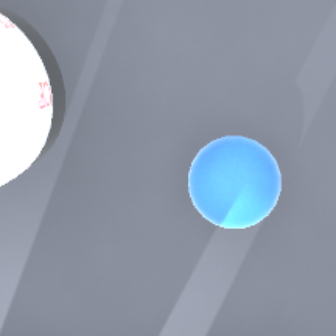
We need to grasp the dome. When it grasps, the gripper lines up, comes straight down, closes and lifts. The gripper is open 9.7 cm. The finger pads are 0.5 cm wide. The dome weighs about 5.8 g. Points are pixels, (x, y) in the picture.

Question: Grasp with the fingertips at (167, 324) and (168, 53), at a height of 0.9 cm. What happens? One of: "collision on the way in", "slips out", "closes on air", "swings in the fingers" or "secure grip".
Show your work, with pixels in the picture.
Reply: Way in: clear.
Between the pads: nothing. They close 0.6 cm to the side of it.
Answer: closes on air
